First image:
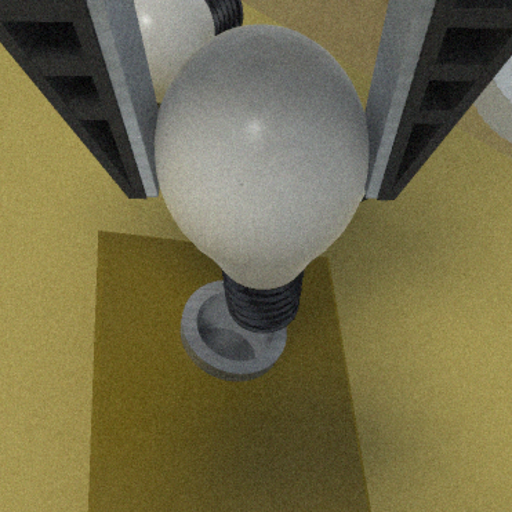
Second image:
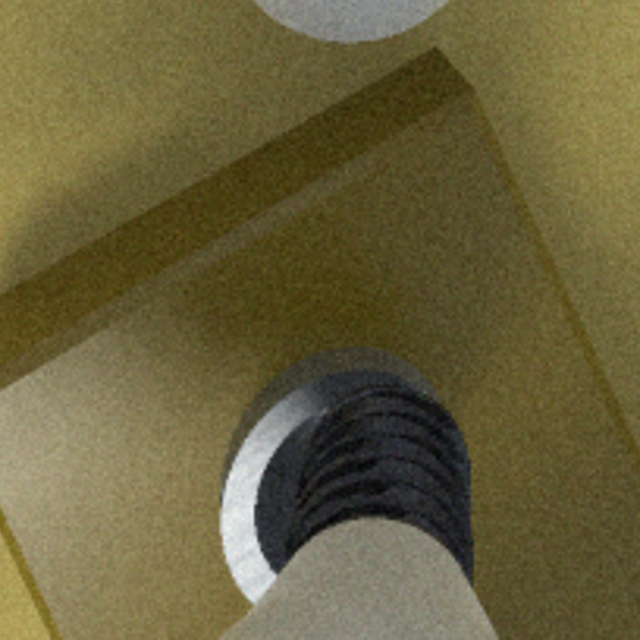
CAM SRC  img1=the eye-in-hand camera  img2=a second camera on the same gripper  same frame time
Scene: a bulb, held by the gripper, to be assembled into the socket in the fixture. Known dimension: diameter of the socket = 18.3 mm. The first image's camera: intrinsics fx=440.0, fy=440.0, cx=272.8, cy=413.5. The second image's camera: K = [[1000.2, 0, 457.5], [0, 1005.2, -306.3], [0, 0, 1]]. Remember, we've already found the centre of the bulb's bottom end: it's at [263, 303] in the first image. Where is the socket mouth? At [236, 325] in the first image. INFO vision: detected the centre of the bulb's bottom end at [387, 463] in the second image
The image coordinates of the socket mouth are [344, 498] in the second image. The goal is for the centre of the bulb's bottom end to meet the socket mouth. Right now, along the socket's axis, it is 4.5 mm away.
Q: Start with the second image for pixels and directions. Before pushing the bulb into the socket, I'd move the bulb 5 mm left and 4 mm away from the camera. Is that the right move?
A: No. Tilt the bulb's rear end 15.2° right, pivoting on its leading end. Then make that move, and slide it straight in.
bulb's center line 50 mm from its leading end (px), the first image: [261, 67]
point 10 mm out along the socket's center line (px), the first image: [245, 300]
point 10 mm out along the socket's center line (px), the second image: [359, 571]
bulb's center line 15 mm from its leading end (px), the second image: [375, 599]
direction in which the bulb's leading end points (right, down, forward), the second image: [0.00, 0.00, 1.00]
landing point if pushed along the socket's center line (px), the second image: [379, 435]
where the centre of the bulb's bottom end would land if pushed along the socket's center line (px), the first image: [258, 314]
